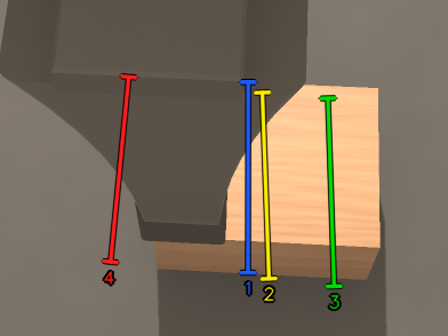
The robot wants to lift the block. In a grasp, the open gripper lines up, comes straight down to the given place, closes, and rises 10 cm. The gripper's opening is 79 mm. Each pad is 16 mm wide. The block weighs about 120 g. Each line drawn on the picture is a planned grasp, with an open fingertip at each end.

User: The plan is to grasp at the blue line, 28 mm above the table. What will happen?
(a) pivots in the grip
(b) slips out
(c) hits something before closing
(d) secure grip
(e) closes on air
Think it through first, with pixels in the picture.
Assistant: Open fingertips: (248, 272) and (248, 82)
Way in: clear.
The fingers overlap it by 10 mm from their tips.
Width at the pads: 64 mm
Once gripped, the pads press on it head-on.
Weight: about 120 g
Center of mass: (265, 179), 7 mm horizontally from the middle of where it's gripped
The pads can hold that.
Answer: d
